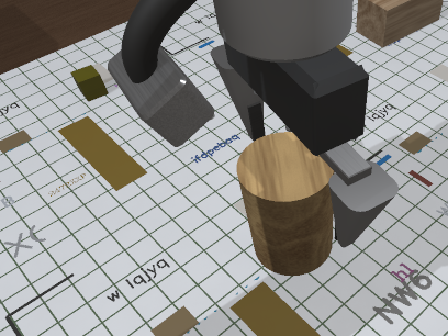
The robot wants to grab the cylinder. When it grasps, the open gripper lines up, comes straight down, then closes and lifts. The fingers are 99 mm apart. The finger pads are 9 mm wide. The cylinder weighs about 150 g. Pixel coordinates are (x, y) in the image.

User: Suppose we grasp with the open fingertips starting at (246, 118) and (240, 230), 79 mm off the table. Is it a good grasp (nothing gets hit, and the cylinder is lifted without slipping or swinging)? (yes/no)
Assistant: no
